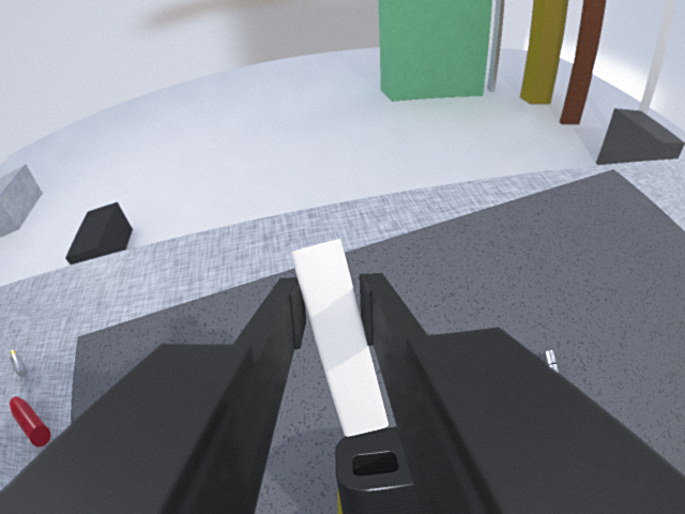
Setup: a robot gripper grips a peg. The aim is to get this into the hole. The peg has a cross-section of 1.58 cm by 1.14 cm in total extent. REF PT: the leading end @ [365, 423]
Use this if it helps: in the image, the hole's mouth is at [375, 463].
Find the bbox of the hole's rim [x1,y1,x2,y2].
[352, 450, 399, 476]

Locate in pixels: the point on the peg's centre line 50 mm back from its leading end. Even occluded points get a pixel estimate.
[328, 291]

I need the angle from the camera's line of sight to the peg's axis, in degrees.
58°

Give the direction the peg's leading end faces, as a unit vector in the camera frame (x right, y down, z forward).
[0.25, 0.97, 0.06]

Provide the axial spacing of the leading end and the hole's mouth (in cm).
2.14 cm

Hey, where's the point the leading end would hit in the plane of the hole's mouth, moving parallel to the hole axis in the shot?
[369, 466]

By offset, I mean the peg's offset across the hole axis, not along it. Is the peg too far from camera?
No

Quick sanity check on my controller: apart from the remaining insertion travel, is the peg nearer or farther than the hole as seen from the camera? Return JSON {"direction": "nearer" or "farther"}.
{"direction": "nearer"}

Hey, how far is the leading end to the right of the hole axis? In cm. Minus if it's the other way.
-0.23

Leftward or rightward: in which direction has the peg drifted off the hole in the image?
Leftward

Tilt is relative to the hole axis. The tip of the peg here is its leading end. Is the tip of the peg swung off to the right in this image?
Yes.

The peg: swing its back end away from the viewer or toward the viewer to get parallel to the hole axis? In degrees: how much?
toward, 3°

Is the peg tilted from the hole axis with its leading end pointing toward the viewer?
yes

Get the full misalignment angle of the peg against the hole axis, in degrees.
9°
